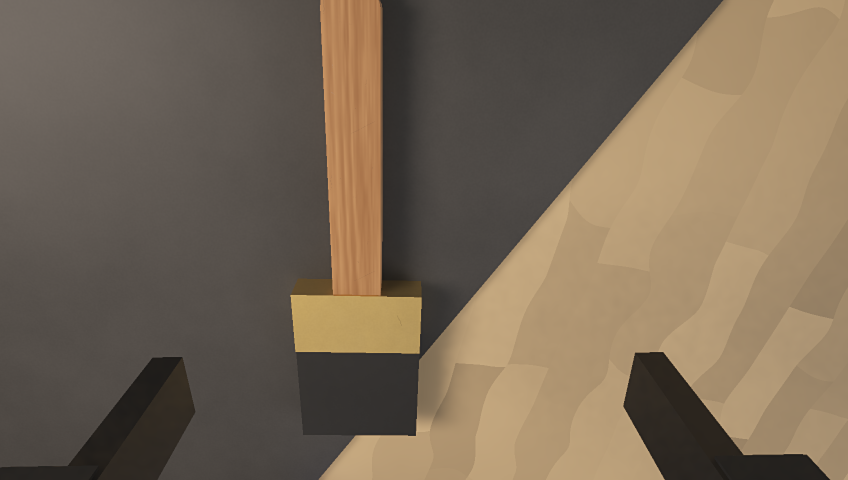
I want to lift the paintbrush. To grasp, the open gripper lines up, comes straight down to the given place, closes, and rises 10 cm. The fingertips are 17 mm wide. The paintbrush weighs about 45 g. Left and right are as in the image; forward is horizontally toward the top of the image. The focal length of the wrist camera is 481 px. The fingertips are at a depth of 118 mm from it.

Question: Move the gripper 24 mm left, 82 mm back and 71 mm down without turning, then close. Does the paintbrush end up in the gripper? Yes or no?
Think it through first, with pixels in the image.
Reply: Open fingertips: (239, 424) and (479, 421)
Their height above the table: 7 mm
Way in: clear.
The fingers overlap it by 5 mm from their tips.
Width at the pads: 49 mm
Once gripped, the pads press on it head-on.
Weight: about 45 g
Center of mass: (358, 291), 65 mm horizontally from the middle of where it's gripped
The pads can hold that.
Answer: Yes
